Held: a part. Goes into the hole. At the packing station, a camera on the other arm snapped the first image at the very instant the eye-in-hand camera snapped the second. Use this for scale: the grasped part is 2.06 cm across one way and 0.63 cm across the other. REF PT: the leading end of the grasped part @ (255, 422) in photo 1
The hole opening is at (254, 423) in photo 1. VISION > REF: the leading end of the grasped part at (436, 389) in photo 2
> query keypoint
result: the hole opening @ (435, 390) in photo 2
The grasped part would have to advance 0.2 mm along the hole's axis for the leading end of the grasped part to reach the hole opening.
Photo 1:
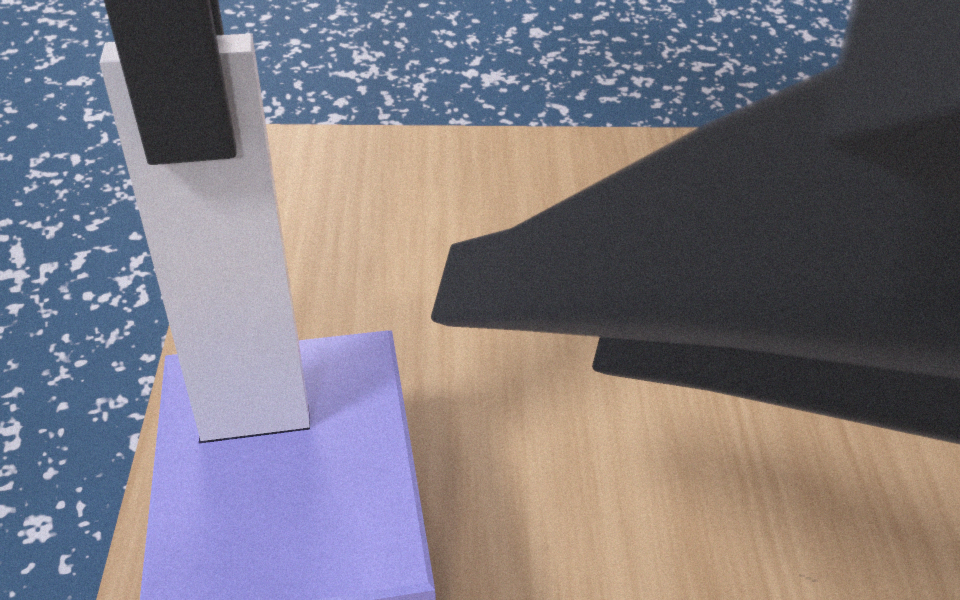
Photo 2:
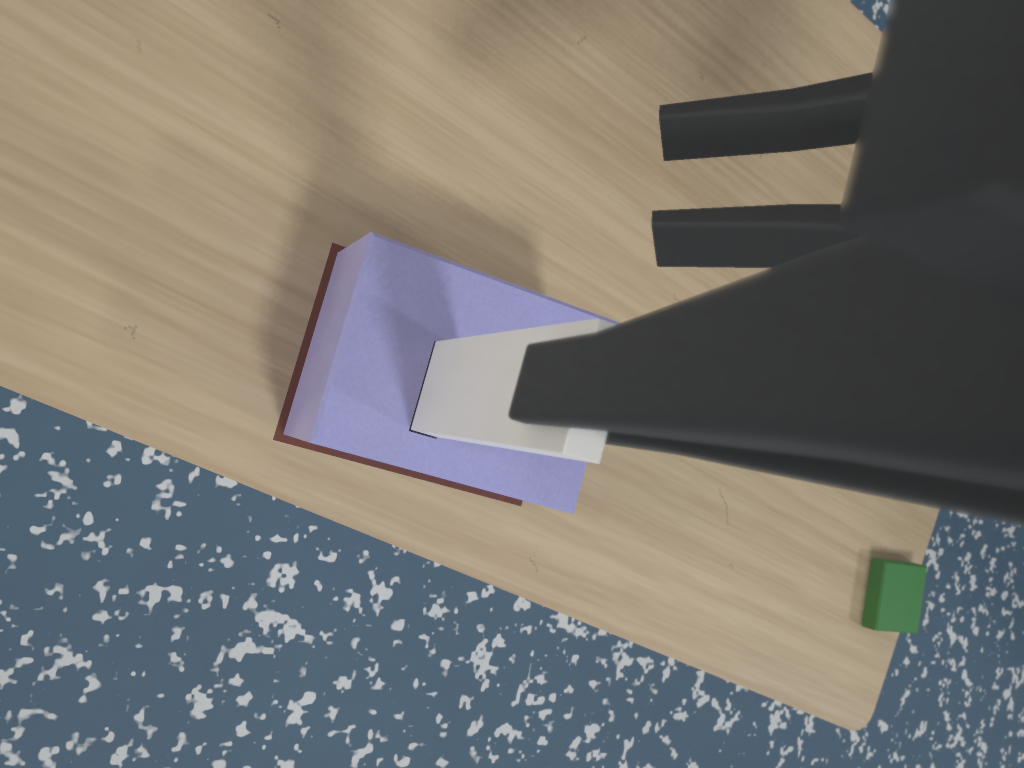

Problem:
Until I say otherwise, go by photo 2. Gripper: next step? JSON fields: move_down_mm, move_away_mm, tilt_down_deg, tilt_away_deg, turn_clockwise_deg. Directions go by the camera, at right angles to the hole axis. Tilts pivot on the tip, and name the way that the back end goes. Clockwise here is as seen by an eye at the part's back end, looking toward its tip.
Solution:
{"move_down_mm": 0.2, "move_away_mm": -0.1, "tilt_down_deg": 0, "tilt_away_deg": 0, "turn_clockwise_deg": 0}
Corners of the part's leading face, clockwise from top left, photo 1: (202, 417), (308, 404), (309, 428), (200, 441)
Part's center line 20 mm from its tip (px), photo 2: (466, 389)
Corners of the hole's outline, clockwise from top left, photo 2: (434, 340), (461, 349), (436, 439), (408, 431)
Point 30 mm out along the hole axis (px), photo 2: (482, 390)
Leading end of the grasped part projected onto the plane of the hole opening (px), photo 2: (435, 389)
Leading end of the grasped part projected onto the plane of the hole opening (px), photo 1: (255, 423)
